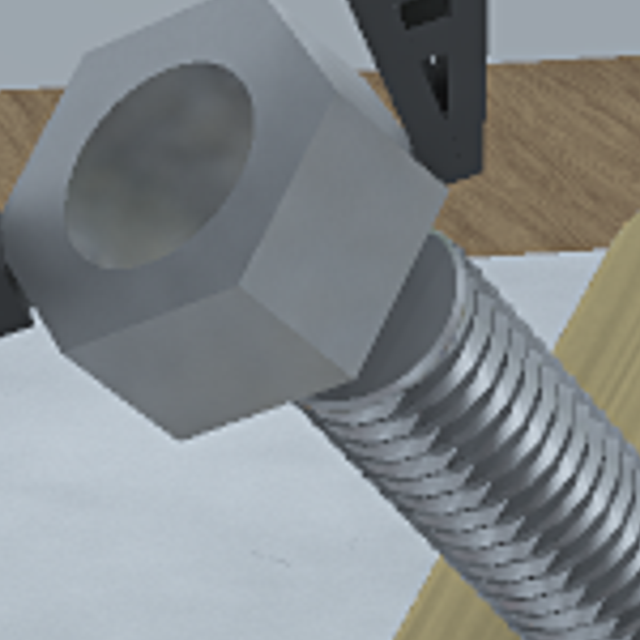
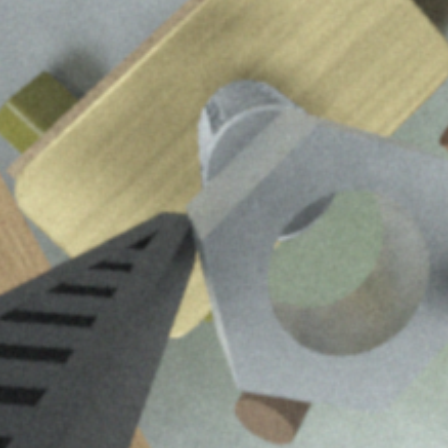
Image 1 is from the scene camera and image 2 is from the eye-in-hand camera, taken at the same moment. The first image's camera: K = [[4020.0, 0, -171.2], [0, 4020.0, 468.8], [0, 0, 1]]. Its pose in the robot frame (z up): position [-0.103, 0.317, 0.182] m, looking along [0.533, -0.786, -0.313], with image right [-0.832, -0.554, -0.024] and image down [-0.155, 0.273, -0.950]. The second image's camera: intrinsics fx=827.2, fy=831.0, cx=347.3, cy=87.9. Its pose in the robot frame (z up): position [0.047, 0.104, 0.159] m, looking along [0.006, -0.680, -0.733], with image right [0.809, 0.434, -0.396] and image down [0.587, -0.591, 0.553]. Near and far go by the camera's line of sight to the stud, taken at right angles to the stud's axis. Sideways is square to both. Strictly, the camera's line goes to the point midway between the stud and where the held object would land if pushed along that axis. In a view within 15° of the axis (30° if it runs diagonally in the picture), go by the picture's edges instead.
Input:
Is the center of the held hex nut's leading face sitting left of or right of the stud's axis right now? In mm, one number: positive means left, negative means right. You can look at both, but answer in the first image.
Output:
2.7
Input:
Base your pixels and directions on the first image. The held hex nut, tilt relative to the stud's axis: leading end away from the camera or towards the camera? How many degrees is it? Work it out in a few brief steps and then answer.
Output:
Leading end at (274, 260)
10 mm back along its center line: (206, 204)
If it were straight, that would be at (217, 199)
The difference has a component of 4.4 px away from the camera
At about 7.91 px/mm, that's 4.4 / 7.91 = 0.6 mm
Its back end leans asin(0.6 / 10) = 3° that way, so its leading end points towards the camera
Answer: 3° towards
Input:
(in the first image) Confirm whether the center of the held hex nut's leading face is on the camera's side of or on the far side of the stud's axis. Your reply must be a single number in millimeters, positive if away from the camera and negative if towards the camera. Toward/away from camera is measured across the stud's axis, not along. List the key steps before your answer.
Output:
Leading end at (274, 260), stud at (362, 311)
Gap along the axis ≈ 2.2 mm
Pushed straight on, it lands at (286, 273)
Its miss has a component of 79.2 px away from the camera
Scale that way ≈ 8.11 px/mm
Offset = 79.2 / 8.11 = 9.8 mm
Answer: 9.8
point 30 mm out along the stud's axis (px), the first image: (188, 121)
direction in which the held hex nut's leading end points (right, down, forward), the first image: [0.65, 0.45, 0.61]
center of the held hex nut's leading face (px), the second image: (314, 236)
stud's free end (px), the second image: (272, 174)
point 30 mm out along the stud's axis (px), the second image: (300, 225)
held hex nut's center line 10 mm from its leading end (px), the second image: (334, 256)
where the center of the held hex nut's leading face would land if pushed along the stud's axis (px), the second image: (312, 232)
